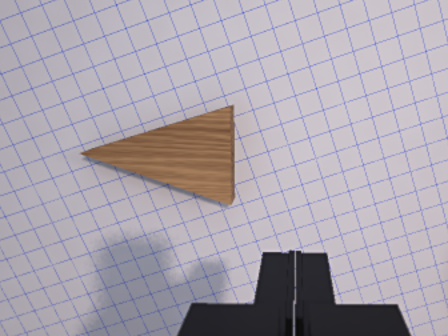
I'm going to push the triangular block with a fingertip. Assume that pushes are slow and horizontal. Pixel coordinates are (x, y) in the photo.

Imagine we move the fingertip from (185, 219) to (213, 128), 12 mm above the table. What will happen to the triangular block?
It slides, and turns counterclockwise by about 50° (seen from above).
